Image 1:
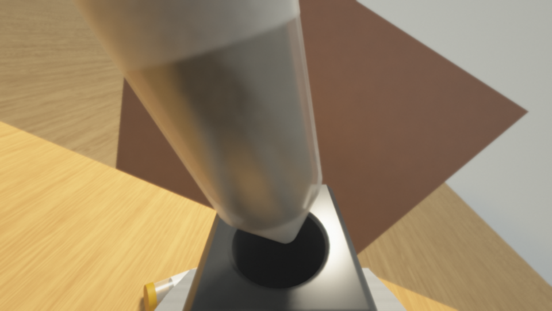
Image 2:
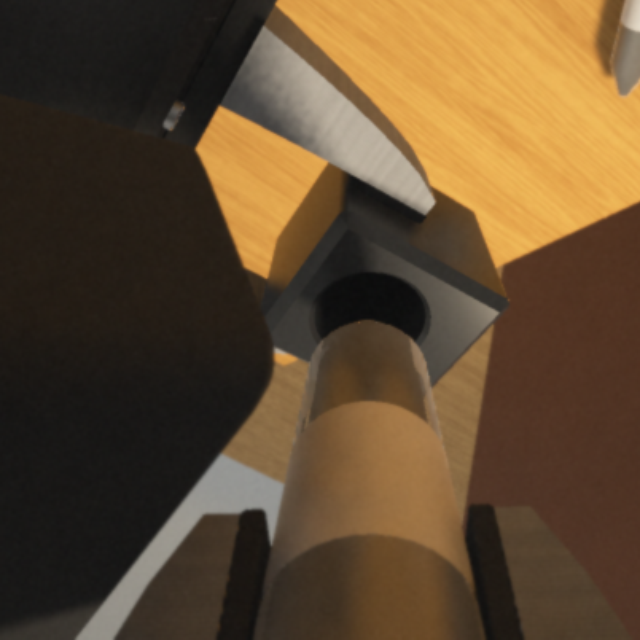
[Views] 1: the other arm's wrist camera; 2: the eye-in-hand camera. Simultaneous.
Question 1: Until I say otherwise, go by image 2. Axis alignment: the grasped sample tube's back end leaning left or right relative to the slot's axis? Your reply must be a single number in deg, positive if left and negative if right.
0
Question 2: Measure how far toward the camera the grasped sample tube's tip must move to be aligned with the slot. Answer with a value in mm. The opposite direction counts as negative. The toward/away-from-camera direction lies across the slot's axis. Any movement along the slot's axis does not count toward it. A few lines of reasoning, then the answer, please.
Image 2: tip at [367, 331], slot at [370, 321]
Image 1: tip at [286, 233], slot at [278, 237]
Let g be the gap along the axis, d the offset away from image 2's camera, and s the offset to the right in image 2
s ≈ -0.6 mm
In image 2 it looks 1.9 mm out along the axis: 0.63 g + 0.77 d = 1.9
In image 1 it looks 1.8 mm across the axis (right is positive): 0.82 d - 0.57 s = 1.8
Solving: g = 0.8 mm, d = 1.8 mm
Final answer: 1.8
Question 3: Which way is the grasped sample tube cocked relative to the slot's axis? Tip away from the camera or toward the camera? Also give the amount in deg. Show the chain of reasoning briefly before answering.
If it were straight, the grasped sample tube would be seen about 40° from end-on
It's seen about 25° from end-on
Its back end leans 40 - 25 = 15° toward the camera, so its tip points away from the camera
Final answer: Away, 15°
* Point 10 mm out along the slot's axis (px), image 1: [278, 204]
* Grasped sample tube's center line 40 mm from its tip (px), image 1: [214, 43]
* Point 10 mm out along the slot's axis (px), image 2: [371, 358]
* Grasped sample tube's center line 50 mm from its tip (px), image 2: [368, 531]
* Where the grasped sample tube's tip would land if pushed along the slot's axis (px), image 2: [367, 328]
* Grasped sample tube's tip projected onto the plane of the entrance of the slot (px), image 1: [286, 235]
